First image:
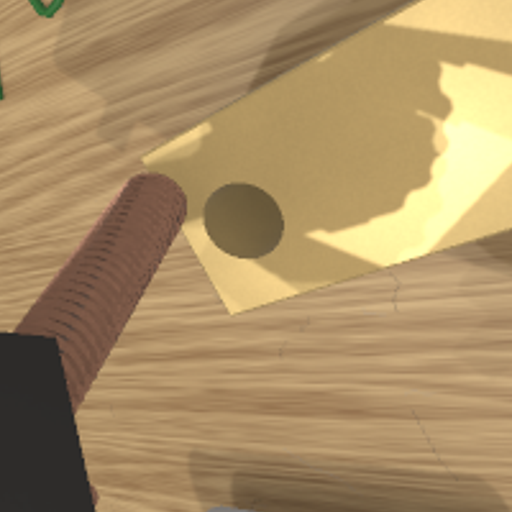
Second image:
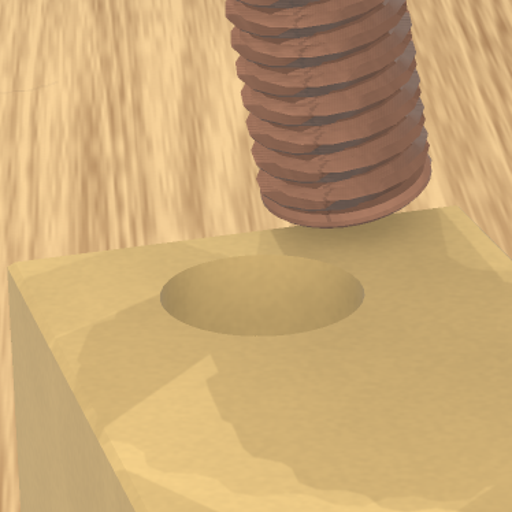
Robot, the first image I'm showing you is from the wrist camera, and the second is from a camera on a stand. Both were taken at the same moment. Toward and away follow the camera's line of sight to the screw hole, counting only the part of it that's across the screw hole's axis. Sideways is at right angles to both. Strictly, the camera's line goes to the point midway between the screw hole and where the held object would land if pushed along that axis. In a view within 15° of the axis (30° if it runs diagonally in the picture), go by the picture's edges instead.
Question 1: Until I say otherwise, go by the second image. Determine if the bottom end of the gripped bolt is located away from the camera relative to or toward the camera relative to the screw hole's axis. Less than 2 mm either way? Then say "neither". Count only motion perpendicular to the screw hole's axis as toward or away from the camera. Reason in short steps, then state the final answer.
The second image: leading end at [346, 185], screw hole at [261, 294]
The first image: leading end at [153, 202], screw hole at [242, 221]
Let g be the gap along the axis, d the offset away from the second image's camera, and s the offset to the right in the second image
s ≈ 7.4 mm
In the second image it looks 9.7 mm out along the axis: 0.91 g + 0.4 d - 0.01 s = 9.7
In the first image it looks -16.1 mm across the axis (down is positive): -0.56 d - 0.83 s = -16.1
Solving: g = 2.9 mm, d = 17.8 mm
Answer: away
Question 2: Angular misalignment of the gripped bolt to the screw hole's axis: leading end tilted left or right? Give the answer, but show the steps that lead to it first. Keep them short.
Leading end at [346, 185]
10 mm back along its center line: [330, 89]
If it were straight, that would be at [346, 81]
The difference has a component of 16.5 px left
At about 11.46 px/mm, that's 16.5 / 11.46 = 1.4 mm
Its rear end leans asin(1.4 / 10) = 8° that way, so its leading end points right
Answer: right
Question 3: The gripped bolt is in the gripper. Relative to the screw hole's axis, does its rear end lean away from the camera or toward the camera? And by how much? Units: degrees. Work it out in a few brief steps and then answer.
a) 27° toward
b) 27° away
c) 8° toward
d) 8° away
If it were straight, the gripped bolt would be seen about 68° from end-on
It's seen about 60° from end-on
Its rear end leans 68 - 60 = 8° toward the camera, so its leading end points away from the camera
Answer: c
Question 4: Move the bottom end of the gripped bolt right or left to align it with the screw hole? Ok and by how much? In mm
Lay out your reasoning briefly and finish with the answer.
Leading end at [346, 185], screw hole at [261, 294]
Gap along the axis ≈ 2.8 mm
Pushed straight in, it lands at [346, 214]
Its miss has a component of 84.8 px right
Scale that way ≈ 11.49 px/mm
Offset = 84.8 / 11.49 = 7.4 mm
Answer: 7.4 mm left
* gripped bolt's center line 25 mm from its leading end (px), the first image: [117, 257]
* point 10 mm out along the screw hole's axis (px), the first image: [223, 238]
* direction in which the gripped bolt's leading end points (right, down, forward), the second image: [0.25, 0.81, 0.53]
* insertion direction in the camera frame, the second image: [0.08, 0.90, 0.43]
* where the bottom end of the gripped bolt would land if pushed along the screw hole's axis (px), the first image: [159, 198]
